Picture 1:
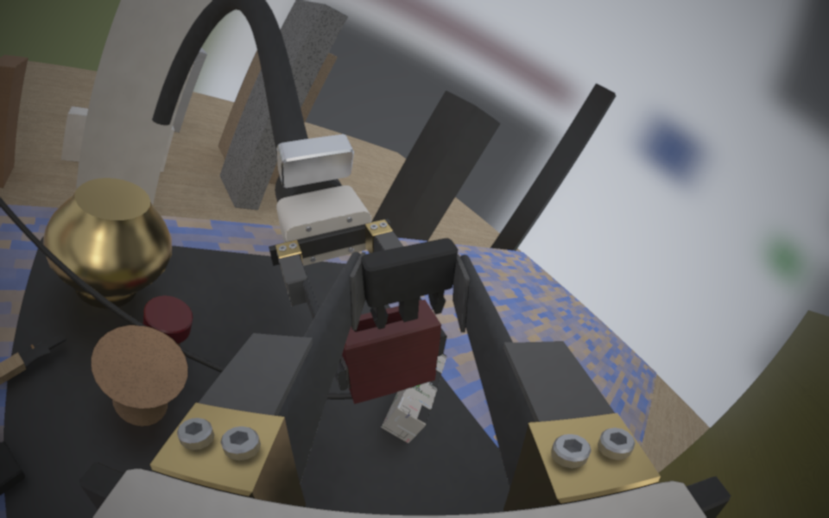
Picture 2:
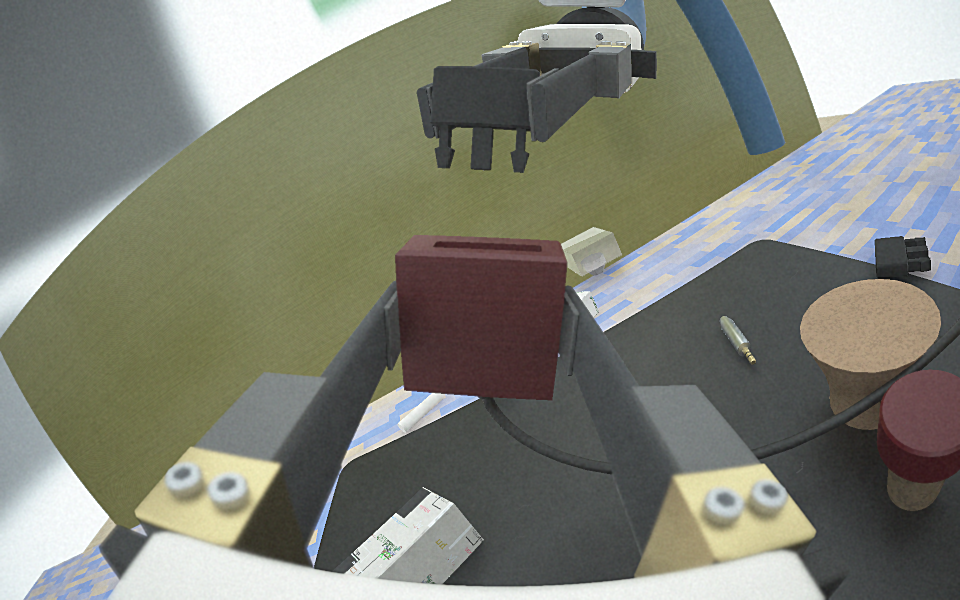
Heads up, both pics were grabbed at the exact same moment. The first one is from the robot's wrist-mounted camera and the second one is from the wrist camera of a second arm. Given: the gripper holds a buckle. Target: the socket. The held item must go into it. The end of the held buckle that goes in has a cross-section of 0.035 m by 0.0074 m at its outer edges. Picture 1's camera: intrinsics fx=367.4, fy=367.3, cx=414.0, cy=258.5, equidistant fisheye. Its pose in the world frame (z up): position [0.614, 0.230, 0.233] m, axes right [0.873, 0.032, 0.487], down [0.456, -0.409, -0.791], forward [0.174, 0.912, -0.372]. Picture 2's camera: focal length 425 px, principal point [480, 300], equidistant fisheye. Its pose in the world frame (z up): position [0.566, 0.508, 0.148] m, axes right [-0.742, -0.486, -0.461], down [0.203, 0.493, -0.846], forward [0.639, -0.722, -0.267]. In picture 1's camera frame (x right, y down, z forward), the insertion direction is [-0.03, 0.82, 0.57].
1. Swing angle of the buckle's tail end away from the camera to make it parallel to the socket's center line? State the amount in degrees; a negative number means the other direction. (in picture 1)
6
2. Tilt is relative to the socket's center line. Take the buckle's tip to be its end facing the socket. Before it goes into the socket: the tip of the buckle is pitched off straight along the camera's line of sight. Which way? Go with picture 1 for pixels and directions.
Away from the lens
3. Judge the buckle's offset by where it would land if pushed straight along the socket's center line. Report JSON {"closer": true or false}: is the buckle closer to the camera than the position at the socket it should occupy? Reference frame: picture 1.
{"closer": true}
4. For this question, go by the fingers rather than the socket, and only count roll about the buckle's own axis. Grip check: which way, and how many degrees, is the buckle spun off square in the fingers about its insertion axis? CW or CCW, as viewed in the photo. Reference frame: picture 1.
CCW 21°
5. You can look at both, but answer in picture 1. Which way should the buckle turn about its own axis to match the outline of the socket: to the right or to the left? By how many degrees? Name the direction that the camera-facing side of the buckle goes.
right, 2°
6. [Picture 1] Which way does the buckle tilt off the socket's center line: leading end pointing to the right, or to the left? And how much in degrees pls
0°
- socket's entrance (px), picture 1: [383, 319]
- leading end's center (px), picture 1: [408, 315]
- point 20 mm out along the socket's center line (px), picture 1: [382, 292]
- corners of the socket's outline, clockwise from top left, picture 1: [350, 322], [411, 307], [416, 316], [354, 332]
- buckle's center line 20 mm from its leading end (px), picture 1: [409, 285]
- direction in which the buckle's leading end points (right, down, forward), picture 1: [-0.04, 0.76, 0.65]
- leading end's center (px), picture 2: [481, 170]
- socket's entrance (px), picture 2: [487, 246]
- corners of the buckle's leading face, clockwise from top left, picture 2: [437, 167], [523, 172], [523, 173], [441, 168]
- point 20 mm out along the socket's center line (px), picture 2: [489, 185]
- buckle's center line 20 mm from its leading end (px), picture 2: [484, 117]
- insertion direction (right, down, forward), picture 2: [-0.02, 0.92, 0.39]
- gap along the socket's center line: 22.9 mm
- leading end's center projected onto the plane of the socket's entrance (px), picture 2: [479, 229]
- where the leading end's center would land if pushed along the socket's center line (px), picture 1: [407, 347]
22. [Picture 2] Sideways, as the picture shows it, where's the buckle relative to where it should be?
Too far left
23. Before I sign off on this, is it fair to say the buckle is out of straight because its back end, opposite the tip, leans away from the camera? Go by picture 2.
Yes
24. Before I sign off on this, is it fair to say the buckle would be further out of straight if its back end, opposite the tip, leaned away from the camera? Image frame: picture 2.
Yes
